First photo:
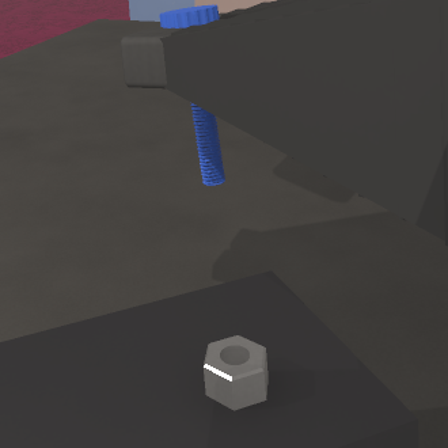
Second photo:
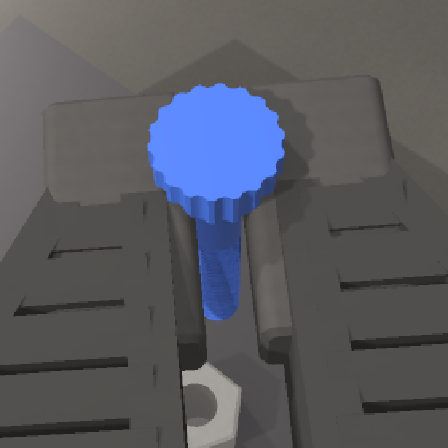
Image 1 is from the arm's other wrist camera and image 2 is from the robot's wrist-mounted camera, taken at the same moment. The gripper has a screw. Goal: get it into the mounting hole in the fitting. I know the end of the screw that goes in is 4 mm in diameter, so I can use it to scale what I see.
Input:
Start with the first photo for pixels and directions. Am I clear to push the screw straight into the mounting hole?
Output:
Not yet. Swing the screw's rear end 3 degrees right, pivoting on its tip. Move the screw 1 mm right and 4 mm toward the camera. Then slide it straight in.
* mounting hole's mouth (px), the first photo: (234, 355)
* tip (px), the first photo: (214, 181)
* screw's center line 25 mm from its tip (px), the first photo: (192, 37)
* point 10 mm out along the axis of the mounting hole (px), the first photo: (230, 302)
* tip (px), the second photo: (218, 302)
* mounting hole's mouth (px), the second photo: (195, 404)
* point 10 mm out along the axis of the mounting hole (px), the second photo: (193, 383)
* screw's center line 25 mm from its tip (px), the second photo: (216, 172)
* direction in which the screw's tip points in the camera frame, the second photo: [0.10, 0.50, 0.86]
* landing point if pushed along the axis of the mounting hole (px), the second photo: (218, 382)
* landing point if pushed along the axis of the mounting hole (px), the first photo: (228, 341)

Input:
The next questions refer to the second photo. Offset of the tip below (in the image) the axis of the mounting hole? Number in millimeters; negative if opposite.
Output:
-3
